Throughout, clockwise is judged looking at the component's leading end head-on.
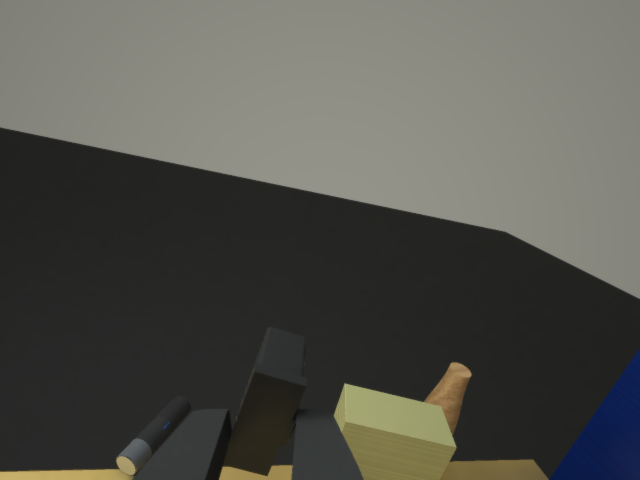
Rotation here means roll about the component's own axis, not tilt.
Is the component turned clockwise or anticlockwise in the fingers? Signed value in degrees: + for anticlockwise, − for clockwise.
+20

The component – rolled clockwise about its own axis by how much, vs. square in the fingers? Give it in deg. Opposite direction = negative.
-20

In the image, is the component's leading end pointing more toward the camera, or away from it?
Away
